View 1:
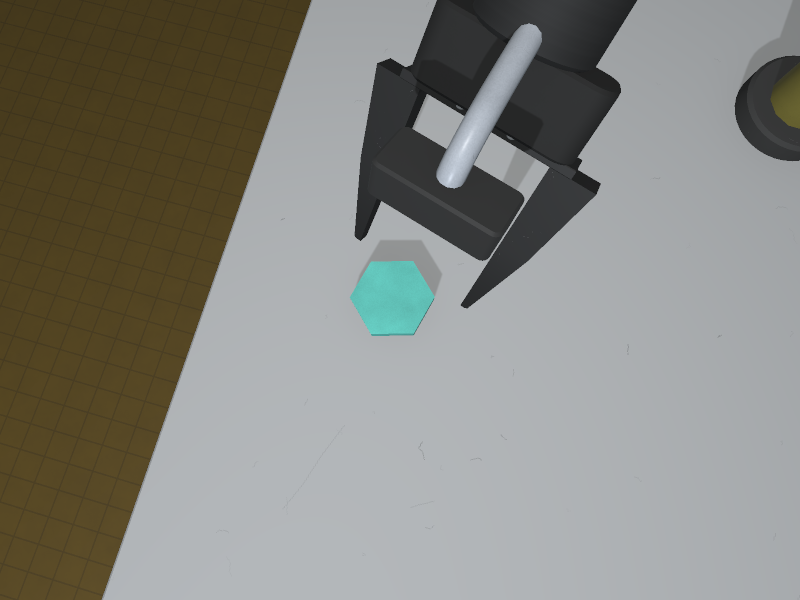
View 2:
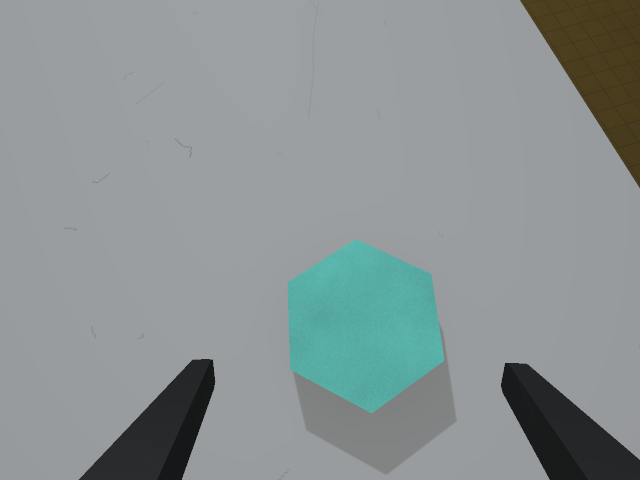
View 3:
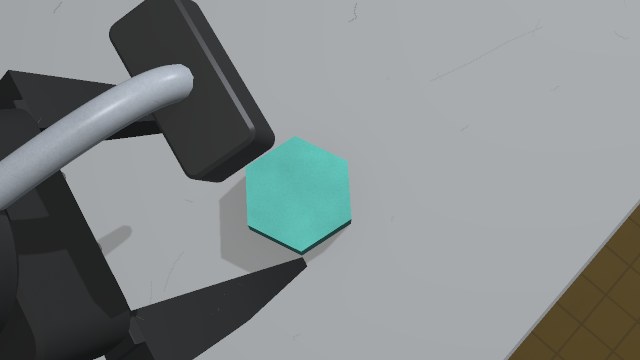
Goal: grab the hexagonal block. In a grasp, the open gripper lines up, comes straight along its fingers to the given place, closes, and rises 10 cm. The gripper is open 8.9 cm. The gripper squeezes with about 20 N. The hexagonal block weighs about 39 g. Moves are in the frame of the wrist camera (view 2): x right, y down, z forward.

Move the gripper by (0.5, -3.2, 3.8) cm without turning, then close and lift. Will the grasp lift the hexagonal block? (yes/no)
no
